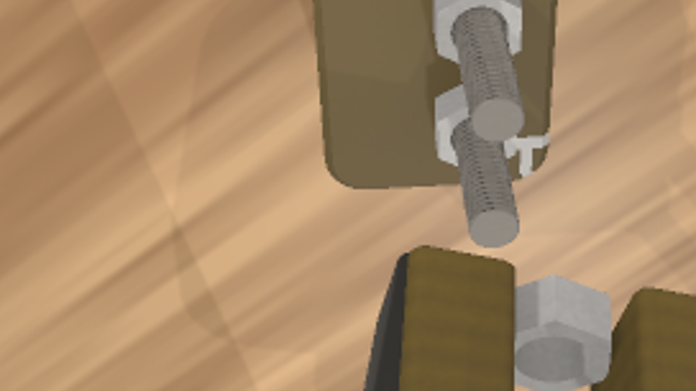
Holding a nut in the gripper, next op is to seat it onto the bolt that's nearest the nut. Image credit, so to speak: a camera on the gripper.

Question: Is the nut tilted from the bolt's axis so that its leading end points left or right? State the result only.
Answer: Right

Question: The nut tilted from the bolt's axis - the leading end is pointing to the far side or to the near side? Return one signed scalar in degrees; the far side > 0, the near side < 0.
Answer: -7

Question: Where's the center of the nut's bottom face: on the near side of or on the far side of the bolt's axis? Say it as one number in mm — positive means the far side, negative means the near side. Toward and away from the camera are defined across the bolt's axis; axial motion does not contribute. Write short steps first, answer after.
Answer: Leading end at (552, 311), bolt at (498, 121)
Gap along the axis ≈ 32.9 mm
Pushed straight on, it lands at (504, 91)
Its miss has a component of 27.5 px to the near side
Scale that way ≈ 7.75 px/mm
Offset = 27.5 / 7.75 = 3.5 mm
=> -3.5

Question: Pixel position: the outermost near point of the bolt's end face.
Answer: (493, 99)

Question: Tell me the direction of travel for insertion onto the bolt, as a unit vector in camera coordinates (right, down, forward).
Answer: [-0.15, -0.68, 0.72]

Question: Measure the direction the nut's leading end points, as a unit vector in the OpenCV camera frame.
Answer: [-0.01, -0.79, 0.62]
